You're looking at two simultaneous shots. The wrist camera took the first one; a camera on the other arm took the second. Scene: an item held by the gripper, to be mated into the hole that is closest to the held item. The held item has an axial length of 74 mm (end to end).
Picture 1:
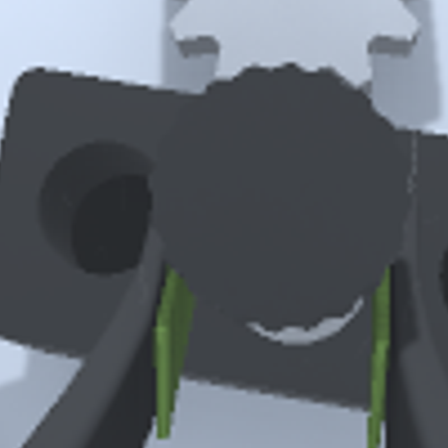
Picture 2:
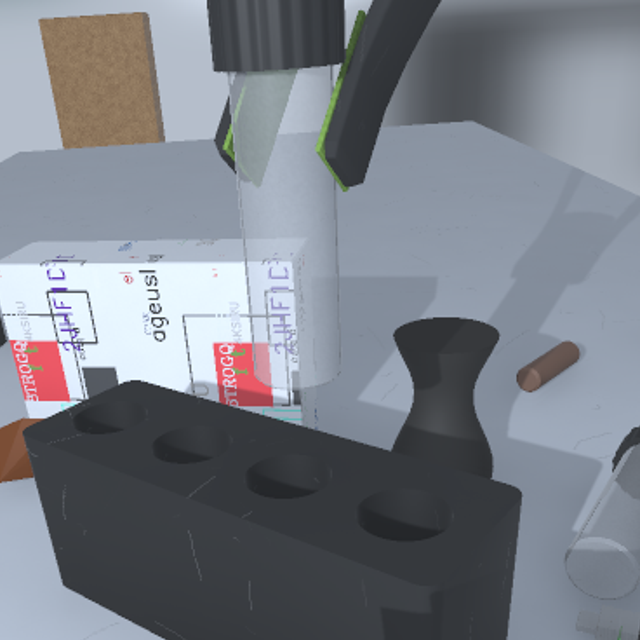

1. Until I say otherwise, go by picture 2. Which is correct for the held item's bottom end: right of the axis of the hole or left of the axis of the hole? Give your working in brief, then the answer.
Bottom at [298, 374], hole at [288, 475]
Gap along the axis ≈ 23.4 mm
Pushed straight in, it lands at [303, 463]
Its miss has a component of 16.5 px right
Scale that way ≈ 4.1 px/mm
Offset = 16.5 / 4.1 = 4.0 mm
Answer: Right
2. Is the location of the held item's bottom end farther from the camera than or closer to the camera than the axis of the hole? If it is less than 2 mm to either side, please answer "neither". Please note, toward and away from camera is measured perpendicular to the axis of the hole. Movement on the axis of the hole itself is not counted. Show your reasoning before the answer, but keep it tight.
Bottom at [298, 374], hole at [288, 475]
Gap along the axis ≈ 23.4 mm
Pushed straight in, it lands at [303, 463]
Its miss has a component of 11.5 px farther from the camera
Scale that way ≈ 2.0 px/mm
Offset = 11.5 / 2.0 = 5.8 mm
Answer: Farther
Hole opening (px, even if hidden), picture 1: [305, 242]
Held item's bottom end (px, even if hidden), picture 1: [296, 272]
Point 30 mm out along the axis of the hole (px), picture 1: [301, 216]
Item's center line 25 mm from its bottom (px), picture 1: [292, 251]
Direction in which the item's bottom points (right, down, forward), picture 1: [0.07, 0.24, 0.97]
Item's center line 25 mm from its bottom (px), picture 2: [291, 265]
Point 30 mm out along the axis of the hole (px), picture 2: [279, 357]
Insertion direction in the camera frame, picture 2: [0.06, 0.85, 0.52]
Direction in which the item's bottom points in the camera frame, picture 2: [0.06, 0.85, 0.52]
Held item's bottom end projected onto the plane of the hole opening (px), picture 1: [300, 287]
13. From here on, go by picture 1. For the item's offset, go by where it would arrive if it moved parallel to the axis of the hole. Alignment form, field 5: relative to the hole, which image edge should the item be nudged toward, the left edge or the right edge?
Right edge
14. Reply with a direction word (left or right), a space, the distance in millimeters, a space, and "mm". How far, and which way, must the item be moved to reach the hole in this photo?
right 0.8 mm
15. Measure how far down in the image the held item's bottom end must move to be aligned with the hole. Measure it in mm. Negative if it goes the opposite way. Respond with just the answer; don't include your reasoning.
-7.0
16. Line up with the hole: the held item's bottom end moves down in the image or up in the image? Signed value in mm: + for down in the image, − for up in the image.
-7.0
